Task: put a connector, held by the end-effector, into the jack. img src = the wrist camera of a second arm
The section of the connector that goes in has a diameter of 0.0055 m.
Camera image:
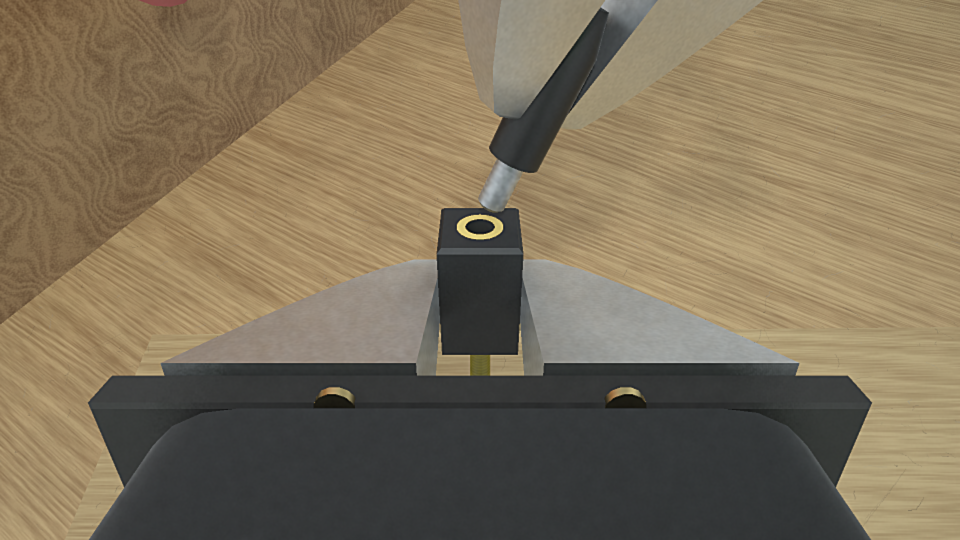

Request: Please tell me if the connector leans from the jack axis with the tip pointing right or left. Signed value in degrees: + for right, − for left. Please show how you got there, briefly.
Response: Tip at (489, 206)
20 mm back along its center line: (535, 113)
If it were straight, that would be at (490, 106)
The difference has a component of 45.8 px right
At about 5.72 px/mm, that's 45.8 / 5.72 = 8.0 mm
Its back end leans asin(8.0 / 20) = 24° that way, so its tip points left
=> -24
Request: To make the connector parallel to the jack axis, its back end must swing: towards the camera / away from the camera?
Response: Towards
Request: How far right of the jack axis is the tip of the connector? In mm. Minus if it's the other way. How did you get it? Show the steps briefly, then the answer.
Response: Tip at (489, 206), jack at (480, 226)
Gap along the axis ≈ 2.7 mm
Pushed straight in, it lands at (489, 218)
Its miss has a component of 9.2 px right
Scale that way ≈ 5.13 px/mm
Offset = 9.2 / 5.13 = 1.8 mm
=> 1.8
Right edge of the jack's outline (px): (494, 226)
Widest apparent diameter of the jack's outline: 29 px
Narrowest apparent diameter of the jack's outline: 16 px
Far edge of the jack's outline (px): (480, 219)
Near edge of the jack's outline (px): (479, 234)
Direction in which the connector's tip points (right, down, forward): [-0.40, 0.76, 0.51]
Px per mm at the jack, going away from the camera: 2.7
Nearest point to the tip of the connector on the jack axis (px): (480, 214)
